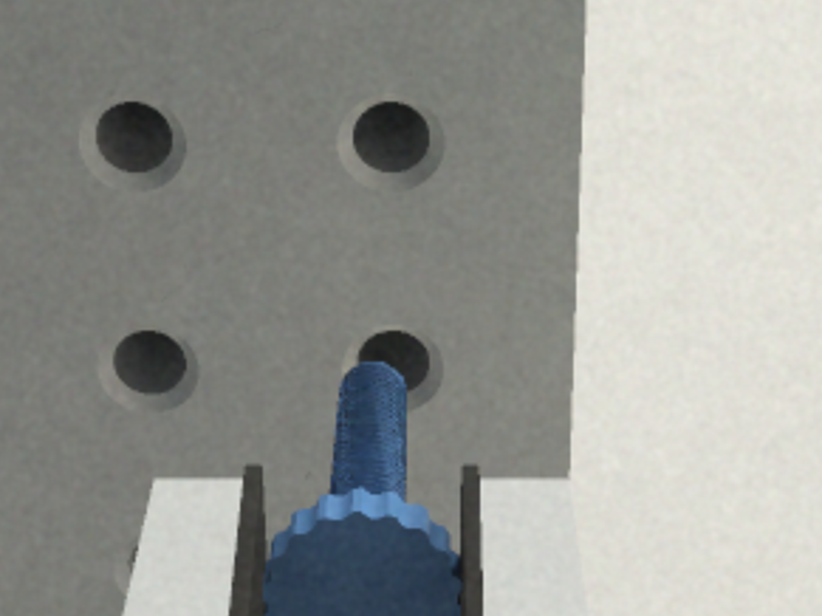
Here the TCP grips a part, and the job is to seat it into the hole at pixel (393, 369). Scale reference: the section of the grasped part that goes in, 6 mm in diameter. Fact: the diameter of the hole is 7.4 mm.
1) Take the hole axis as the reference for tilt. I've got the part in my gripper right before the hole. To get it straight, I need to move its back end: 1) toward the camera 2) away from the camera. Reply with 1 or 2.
2
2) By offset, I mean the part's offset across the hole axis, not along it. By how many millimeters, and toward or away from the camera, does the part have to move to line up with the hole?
15.6 mm away from the camera.
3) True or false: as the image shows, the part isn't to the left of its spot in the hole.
False
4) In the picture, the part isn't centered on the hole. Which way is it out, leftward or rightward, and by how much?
Leftward, 1.8 mm
